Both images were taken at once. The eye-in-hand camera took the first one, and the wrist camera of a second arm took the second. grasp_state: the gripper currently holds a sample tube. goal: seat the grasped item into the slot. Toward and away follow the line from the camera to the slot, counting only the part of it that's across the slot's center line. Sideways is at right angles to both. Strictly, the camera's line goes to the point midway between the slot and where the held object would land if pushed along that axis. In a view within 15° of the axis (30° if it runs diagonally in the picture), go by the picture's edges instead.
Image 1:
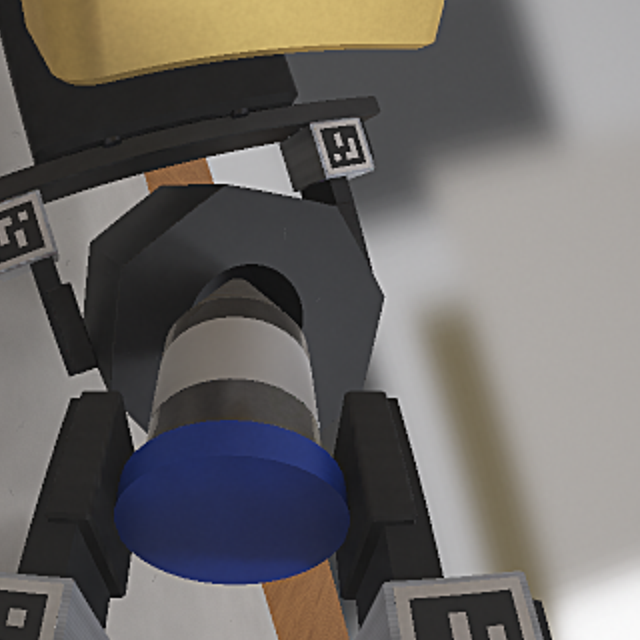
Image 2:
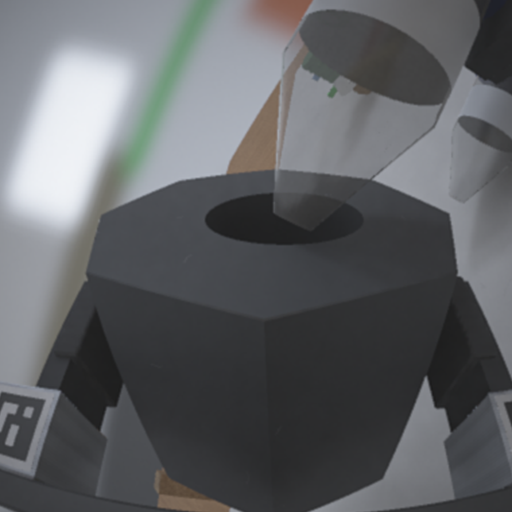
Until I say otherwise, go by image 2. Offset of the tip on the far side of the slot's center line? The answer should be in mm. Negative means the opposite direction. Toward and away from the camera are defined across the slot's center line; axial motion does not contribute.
-9.3
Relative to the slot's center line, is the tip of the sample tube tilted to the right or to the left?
Left
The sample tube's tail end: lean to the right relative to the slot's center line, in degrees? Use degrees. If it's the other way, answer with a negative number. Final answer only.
25
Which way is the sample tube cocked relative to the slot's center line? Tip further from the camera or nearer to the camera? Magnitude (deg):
Nearer, 16°
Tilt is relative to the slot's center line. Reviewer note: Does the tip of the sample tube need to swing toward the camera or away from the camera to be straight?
The tip needs to swing 16° away from the camera.
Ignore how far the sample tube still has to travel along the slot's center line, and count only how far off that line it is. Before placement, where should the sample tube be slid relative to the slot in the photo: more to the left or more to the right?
It should be slid more to the left.
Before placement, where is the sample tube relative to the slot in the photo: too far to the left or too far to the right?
It's too far to the right.
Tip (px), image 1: (237, 291)
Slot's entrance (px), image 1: (247, 326)
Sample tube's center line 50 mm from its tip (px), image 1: (233, 470)
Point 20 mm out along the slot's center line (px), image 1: (288, 352)
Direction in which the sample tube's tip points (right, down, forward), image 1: [0.01, -0.71, 0.70]
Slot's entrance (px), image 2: (284, 213)
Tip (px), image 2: (292, 221)
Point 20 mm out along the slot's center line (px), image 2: (284, 102)
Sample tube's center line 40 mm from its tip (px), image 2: (396, 19)
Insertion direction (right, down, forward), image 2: [0.00, 0.84, 0.54]
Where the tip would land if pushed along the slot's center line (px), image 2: (292, 231)
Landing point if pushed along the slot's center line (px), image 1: (234, 289)
